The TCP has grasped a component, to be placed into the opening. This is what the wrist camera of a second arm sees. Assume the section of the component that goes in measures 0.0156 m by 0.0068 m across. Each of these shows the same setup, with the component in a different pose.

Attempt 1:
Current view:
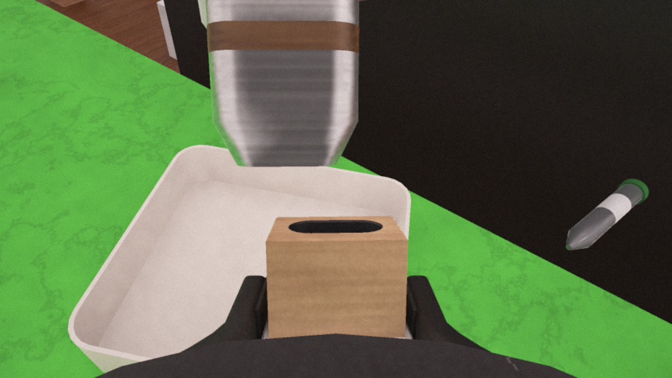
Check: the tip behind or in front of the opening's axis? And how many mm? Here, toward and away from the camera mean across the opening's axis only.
In front, 31 mm
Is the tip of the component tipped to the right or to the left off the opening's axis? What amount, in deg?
0 deg
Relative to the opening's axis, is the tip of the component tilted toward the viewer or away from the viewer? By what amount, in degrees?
0 deg
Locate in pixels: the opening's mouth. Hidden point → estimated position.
(335, 226)
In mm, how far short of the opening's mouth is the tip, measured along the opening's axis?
16 mm

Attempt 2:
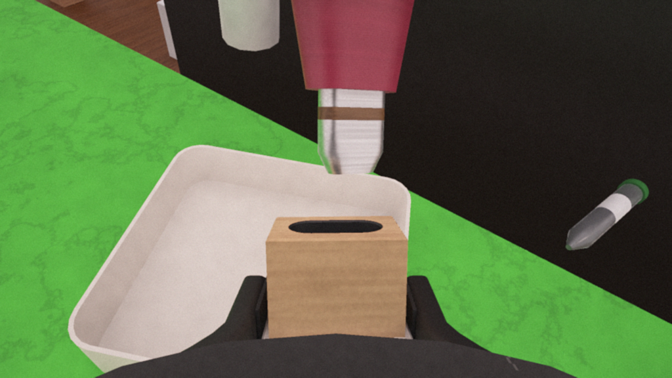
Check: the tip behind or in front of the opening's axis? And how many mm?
Behind, 15 mm
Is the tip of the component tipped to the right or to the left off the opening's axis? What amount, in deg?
Left, 1 deg
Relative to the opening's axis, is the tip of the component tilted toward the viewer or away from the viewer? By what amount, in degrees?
Toward, 1 deg
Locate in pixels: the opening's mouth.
(335, 226)
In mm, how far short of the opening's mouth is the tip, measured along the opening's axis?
8 mm

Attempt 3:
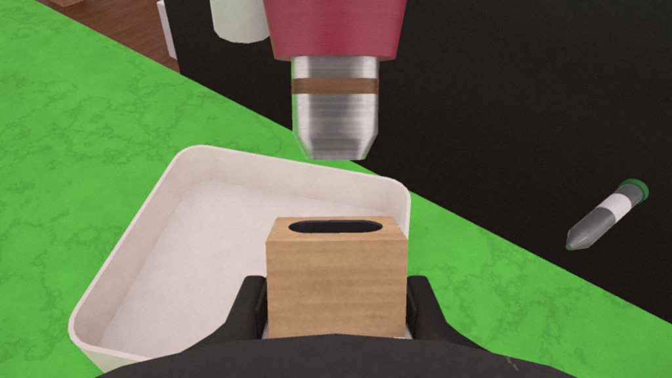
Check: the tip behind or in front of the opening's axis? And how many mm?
0 mm
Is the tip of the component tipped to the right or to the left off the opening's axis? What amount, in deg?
0 deg
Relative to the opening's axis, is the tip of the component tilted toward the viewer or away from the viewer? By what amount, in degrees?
0 deg
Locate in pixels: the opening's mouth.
(335, 226)
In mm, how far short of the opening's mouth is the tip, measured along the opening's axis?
13 mm

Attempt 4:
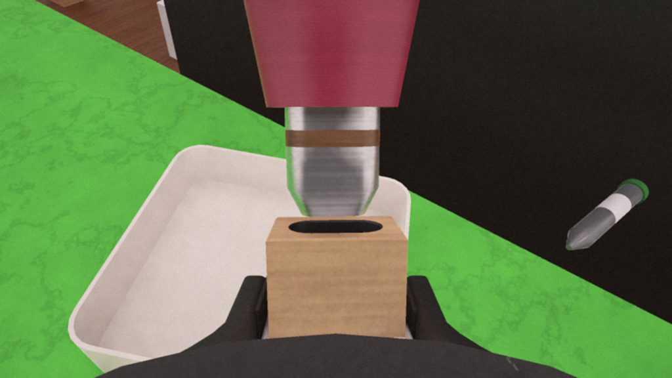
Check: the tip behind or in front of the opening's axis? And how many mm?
In front, 8 mm
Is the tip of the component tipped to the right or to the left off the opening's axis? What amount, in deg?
0 deg
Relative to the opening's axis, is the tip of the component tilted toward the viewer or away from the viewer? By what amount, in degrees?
0 deg
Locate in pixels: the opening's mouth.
(335, 226)
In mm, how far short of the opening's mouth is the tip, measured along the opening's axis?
4 mm

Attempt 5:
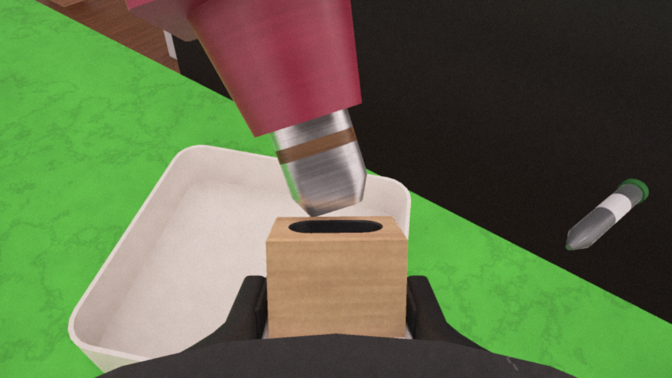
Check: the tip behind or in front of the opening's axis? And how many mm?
Behind, 3 mm
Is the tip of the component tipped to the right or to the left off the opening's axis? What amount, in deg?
Right, 17 deg
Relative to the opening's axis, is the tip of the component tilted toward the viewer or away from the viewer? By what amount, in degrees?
0 deg
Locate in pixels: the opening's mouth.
(335, 226)
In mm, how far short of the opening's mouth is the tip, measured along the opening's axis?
3 mm

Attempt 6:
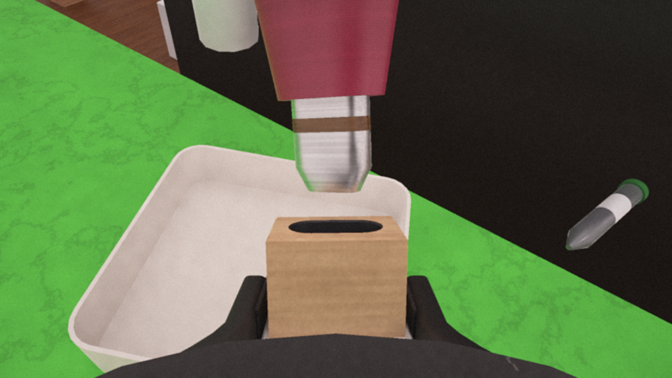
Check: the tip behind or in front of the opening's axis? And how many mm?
Behind, 4 mm
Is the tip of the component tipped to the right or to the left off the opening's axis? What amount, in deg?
Right, 3 deg
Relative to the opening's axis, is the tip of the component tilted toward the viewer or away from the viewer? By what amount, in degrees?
0 deg
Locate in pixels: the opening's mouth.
(335, 226)
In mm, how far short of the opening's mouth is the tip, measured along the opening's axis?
6 mm

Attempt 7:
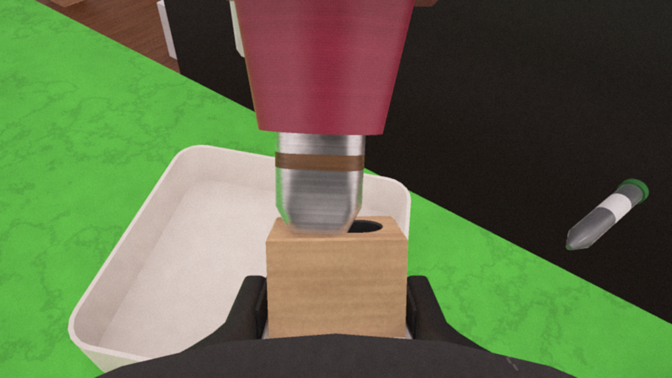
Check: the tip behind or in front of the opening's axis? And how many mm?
In front, 4 mm
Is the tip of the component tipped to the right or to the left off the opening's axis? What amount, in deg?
Left, 2 deg
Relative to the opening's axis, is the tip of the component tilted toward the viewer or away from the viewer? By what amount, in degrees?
Away, 2 deg
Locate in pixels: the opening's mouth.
(335, 226)
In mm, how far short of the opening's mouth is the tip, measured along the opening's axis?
0 mm

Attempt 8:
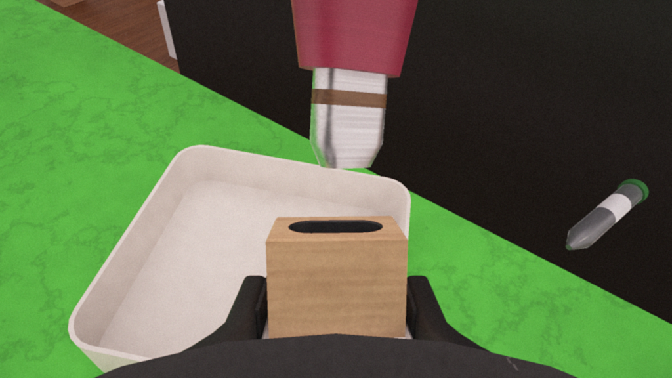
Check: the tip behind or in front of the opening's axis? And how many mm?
Behind, 4 mm
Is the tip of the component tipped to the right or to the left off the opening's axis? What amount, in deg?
Left, 4 deg
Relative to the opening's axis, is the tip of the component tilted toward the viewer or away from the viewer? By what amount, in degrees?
Away, 1 deg
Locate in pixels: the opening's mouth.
(335, 226)
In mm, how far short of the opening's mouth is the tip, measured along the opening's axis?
11 mm
